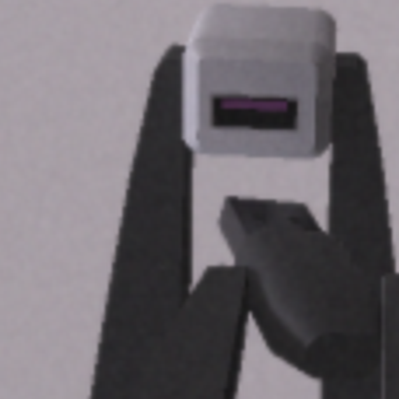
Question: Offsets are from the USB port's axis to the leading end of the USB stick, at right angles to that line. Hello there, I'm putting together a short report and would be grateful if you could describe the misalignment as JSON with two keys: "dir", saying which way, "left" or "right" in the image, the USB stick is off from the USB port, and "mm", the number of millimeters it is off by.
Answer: {"dir": "right", "mm": 4.0}

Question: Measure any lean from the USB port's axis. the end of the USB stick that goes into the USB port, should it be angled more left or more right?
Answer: right

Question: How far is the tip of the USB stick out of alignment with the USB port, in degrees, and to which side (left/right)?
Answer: 21 degrees, left

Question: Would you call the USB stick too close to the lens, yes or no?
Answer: No

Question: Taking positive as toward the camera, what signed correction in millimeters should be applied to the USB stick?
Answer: +8.2 mm

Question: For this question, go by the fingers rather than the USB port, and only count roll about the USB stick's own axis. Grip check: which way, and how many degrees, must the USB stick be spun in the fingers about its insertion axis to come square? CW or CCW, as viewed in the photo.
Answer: CCW 14°

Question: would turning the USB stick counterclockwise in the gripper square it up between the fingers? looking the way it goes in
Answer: yes

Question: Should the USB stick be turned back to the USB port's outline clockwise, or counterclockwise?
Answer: counterclockwise

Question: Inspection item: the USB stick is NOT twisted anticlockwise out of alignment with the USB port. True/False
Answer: True
